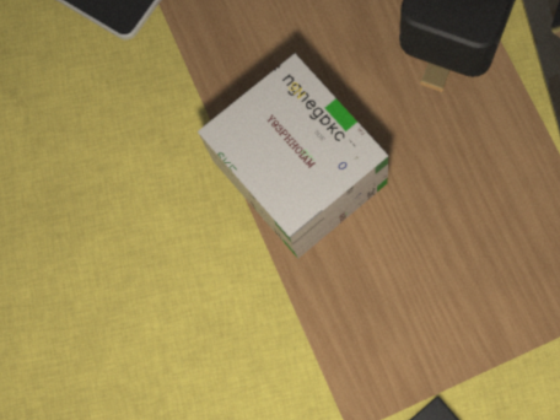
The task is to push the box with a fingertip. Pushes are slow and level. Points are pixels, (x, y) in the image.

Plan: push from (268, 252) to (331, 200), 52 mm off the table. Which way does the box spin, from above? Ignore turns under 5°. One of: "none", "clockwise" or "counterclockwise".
counterclockwise
